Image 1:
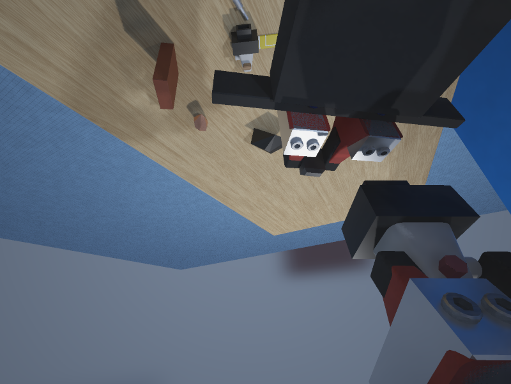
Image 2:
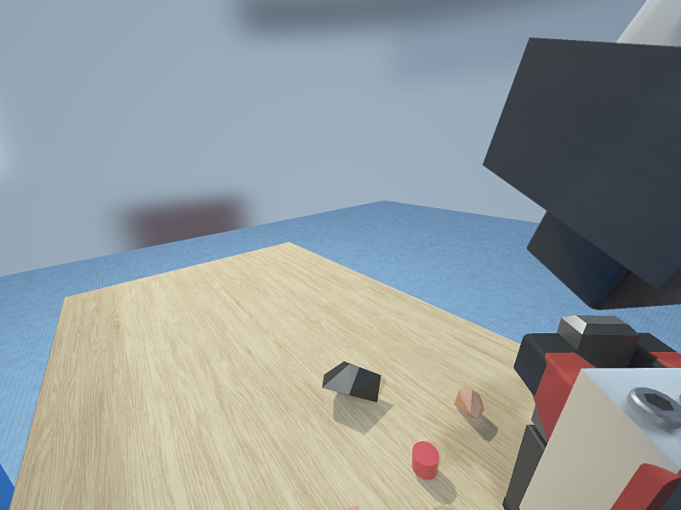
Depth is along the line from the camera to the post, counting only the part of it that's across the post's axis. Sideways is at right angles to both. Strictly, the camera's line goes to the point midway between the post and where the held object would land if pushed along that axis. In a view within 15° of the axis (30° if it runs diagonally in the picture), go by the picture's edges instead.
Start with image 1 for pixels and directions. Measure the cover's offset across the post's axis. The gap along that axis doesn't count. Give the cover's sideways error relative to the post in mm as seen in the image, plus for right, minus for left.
+32 mm
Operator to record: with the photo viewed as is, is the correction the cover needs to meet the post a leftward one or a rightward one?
Leftward
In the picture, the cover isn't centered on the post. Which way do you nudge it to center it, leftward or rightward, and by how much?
Leftward, 32 mm
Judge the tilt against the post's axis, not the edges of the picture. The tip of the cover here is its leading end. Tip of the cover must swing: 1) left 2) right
2
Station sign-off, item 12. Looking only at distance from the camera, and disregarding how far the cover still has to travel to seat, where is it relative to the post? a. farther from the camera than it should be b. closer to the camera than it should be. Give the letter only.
b
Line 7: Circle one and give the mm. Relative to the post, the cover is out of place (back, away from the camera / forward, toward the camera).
Forward, toward the camera, 5 mm
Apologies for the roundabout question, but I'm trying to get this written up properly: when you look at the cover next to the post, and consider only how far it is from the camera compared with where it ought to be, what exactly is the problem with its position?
It's too close to the camera
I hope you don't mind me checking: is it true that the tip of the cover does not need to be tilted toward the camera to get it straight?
No
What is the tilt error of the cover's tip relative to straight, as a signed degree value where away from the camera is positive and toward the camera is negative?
+16.3°
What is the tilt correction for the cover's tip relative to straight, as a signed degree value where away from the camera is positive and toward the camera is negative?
-16.3°
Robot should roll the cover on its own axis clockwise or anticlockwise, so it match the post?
clockwise
